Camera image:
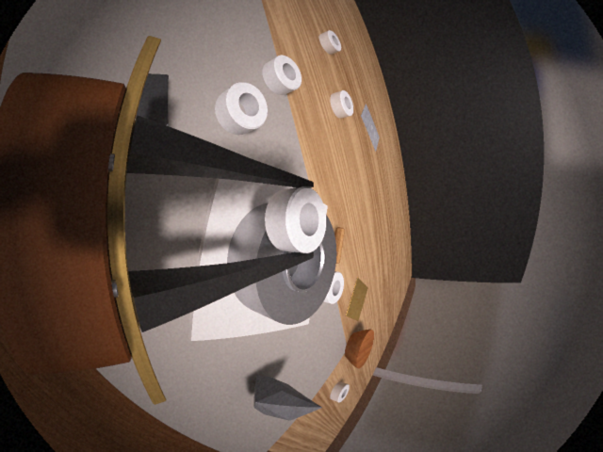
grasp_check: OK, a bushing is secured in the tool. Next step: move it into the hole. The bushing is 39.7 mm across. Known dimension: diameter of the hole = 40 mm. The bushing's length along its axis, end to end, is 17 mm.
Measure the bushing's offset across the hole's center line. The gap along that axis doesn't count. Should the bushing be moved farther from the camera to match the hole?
Yes

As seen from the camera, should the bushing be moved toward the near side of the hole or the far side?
far

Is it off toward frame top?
Yes

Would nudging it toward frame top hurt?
Yes

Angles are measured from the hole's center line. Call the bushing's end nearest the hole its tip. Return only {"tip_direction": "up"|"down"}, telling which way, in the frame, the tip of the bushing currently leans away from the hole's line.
{"tip_direction": "down"}

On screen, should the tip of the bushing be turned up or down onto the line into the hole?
up

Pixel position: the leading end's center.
(287, 220)

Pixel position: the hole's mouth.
(308, 261)

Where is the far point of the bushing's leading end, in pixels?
(306, 224)

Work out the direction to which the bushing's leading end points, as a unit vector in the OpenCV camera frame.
[-0.80, 0.04, 0.60]

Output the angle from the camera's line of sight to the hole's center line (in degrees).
53.9

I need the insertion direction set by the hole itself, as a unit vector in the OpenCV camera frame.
[-0.79, 0.00, 0.61]

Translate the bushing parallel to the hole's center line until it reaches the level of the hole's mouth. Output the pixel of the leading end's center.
(285, 220)

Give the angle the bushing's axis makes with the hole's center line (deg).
2.5
